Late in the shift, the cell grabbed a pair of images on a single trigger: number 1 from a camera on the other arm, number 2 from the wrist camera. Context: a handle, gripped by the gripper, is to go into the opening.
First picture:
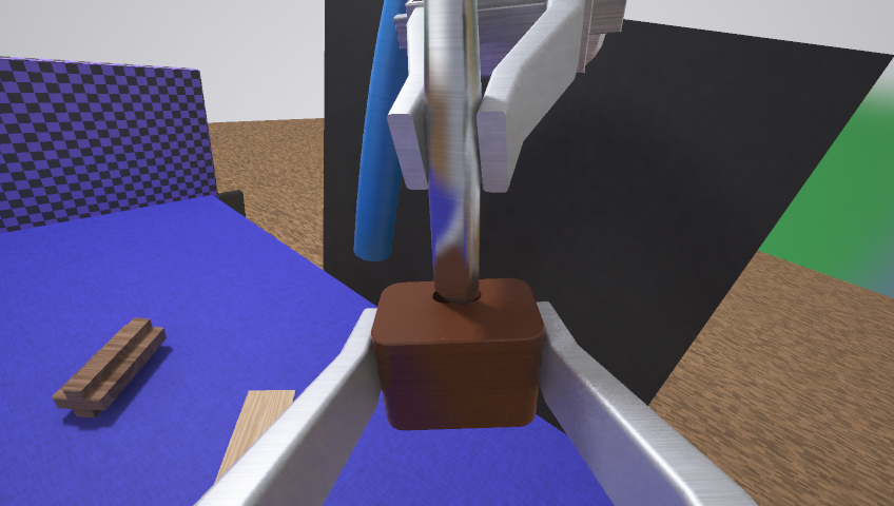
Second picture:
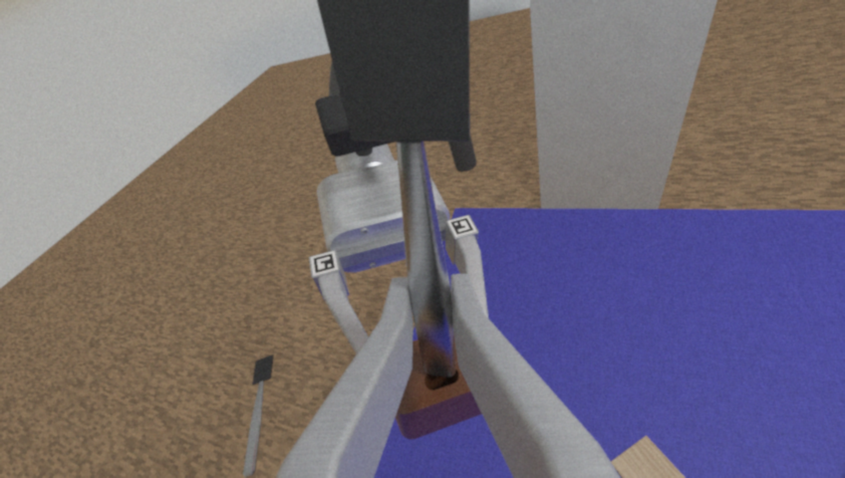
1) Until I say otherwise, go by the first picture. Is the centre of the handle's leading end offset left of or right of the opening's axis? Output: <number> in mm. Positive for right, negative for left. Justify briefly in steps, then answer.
Leading end at (456, 299), opening at (456, 295)
Gap along the axis ≈ 0.4 mm
Pushed straight in, it lands at (456, 300)
Its miss has a component of 0.5 px left
Scale that way ≈ 2.87 px/mm
Offset = 0.5 / 2.87 = 0.2 mm
Answer: -0.2
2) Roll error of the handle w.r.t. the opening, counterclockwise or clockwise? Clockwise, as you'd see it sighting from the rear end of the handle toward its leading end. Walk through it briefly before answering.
Across its leading end, its midline runs from (444, 295) to (469, 303)
Matched to the opening, that would run from (442, 299) to (470, 298)
So it's rolled about 29° clockwise
Answer: clockwise
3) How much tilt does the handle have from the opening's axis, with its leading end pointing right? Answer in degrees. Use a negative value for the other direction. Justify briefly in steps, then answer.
Leading end at (456, 299)
50 mm back along its center line: (453, 155)
If it were straight, that would be at (450, 152)
The difference has a component of 2.8 px right
At about 3.63 px/mm, that's 2.8 / 3.63 = 0.8 mm
Its rear end leans asin(0.8 / 50) = 1° that way, so its leading end points left
Answer: -1
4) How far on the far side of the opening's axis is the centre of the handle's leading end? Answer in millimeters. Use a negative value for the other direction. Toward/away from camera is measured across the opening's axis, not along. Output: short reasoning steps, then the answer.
The first picture: leading end at (456, 299), opening at (456, 295)
The second picture: leading end at (440, 371), opening at (441, 378)
Let g be the gap along the axis, d the offset away from the first picture's camera, and s the offset to the right in the first picture
s ≈ -0.2 mm
In the first picture it looks -1.4 mm out along the axis: 0.82 g + 0.58 d = -1.4
In the second picture it looks 2.8 mm out along the axis: 0.39 g - 0.88 d - 0.25 s = 2.8
Solving: g = 0.4 mm, d = -3.0 mm
Answer: -3.0
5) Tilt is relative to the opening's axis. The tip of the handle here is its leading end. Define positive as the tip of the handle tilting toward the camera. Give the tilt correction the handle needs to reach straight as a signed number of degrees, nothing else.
3
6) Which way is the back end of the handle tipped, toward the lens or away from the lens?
Toward the lens
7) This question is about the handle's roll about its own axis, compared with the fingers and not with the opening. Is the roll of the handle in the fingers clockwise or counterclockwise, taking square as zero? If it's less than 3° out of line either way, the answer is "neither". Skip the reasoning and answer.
clockwise
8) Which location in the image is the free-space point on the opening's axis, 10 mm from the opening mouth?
(455, 270)
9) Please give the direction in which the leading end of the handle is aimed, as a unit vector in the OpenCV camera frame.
[0.03, 0.85, 0.52]
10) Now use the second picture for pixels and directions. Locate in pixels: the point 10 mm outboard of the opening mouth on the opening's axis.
(441, 368)
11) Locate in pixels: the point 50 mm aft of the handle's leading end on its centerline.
(432, 310)
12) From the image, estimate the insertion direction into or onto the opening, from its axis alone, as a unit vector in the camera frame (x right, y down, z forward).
[0.07, 0.71, 0.70]
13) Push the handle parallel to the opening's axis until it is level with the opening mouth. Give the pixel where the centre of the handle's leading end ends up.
(440, 372)
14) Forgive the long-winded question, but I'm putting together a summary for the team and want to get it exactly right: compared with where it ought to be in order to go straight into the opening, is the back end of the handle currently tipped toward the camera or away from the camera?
Away
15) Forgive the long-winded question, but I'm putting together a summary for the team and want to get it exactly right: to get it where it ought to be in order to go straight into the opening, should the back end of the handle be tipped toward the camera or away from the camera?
Toward
